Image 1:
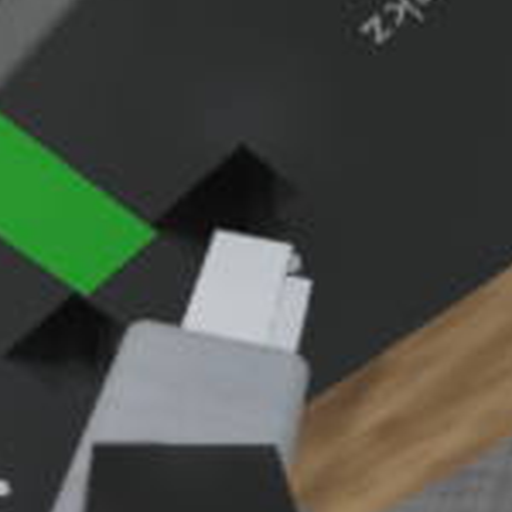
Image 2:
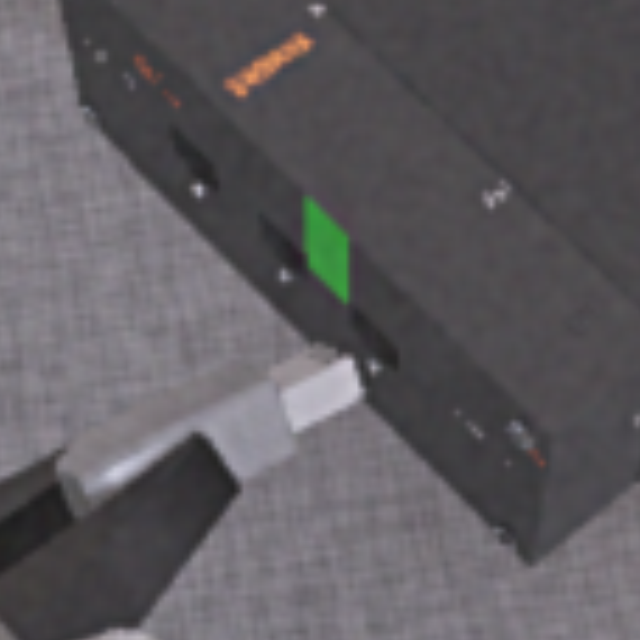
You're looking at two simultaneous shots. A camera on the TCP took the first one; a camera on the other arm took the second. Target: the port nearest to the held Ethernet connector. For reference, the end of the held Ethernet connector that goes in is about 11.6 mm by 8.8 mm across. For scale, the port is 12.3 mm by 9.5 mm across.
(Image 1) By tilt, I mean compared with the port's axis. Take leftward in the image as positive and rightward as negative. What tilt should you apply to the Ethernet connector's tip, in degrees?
11°
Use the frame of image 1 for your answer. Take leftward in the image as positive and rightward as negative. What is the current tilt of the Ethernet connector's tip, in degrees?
-11°
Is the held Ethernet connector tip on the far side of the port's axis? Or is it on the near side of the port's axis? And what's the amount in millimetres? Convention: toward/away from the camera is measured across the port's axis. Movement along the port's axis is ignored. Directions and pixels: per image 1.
4.0 mm to the far side
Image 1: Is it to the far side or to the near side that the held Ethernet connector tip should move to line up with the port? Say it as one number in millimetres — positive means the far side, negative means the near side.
-4.0
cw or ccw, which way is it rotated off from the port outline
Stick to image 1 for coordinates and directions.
ccw
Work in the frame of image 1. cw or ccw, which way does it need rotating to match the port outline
cw
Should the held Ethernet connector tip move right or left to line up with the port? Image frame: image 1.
left
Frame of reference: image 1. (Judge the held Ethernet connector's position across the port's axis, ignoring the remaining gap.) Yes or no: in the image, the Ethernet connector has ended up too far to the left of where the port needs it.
No
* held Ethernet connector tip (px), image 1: [247, 288]
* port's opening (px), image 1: [223, 209]
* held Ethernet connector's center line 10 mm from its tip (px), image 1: [224, 362]
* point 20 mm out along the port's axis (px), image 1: [217, 359]
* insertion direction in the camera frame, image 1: [0.03, -0.72, 0.70]
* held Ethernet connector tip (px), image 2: [341, 368]
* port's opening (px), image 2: [374, 338]
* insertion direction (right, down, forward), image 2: [0.75, -0.62, 0.23]
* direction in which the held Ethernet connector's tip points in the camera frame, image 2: [0.81, -0.48, 0.33]
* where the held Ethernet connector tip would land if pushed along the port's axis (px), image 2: [369, 347]
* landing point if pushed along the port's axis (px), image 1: [248, 245]
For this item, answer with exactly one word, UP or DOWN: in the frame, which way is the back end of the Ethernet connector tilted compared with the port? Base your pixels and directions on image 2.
UP
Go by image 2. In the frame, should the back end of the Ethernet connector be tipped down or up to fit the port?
down
